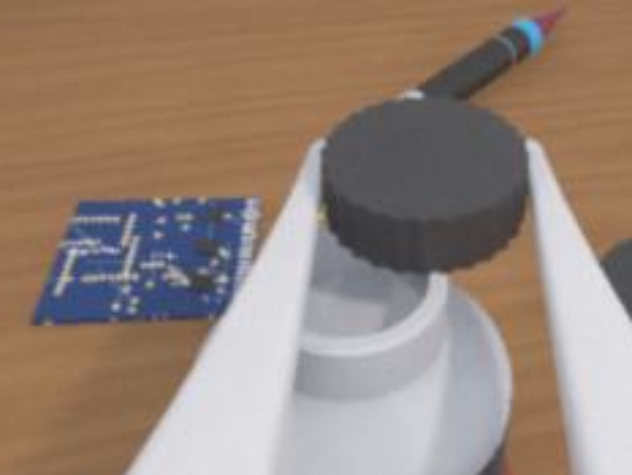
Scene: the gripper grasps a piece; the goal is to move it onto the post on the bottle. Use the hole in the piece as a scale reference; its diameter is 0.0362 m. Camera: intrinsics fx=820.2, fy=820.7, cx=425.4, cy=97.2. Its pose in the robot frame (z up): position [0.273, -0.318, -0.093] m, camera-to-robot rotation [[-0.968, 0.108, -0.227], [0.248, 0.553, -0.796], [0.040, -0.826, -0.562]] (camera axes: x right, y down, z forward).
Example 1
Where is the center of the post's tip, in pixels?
(349, 277)
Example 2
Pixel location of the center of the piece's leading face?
(424, 203)
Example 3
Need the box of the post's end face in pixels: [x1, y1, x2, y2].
[253, 219, 442, 349]
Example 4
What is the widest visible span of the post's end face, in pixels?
190
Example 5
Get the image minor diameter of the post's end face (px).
130
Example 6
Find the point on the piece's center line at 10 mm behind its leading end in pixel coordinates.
(424, 163)
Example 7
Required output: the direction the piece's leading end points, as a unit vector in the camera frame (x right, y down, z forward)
[0.00, 0.84, 0.54]
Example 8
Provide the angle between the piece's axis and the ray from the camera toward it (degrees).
50
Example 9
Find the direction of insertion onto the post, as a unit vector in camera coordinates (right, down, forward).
[-0.02, 0.87, 0.49]
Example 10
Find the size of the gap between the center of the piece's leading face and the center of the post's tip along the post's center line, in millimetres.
1.2
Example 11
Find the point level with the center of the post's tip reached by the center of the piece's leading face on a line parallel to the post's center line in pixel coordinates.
(424, 208)
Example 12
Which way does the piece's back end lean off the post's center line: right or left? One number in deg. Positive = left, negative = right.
1
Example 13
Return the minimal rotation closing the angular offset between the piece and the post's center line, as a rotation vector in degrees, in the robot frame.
[2, -2, 0]
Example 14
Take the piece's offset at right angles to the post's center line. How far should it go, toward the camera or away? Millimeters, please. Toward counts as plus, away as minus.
+19.8 mm
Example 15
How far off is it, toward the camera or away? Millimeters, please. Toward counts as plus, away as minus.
-19.8 mm
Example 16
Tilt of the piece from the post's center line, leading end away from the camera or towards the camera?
Away
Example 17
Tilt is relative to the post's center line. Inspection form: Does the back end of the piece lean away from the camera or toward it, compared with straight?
The back end leans 3° toward the camera.
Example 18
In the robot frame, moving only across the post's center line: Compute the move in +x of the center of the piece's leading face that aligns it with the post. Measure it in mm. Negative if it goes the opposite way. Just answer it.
18.1
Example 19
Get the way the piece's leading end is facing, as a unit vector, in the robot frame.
[-0.03, 0.04, -1.00]
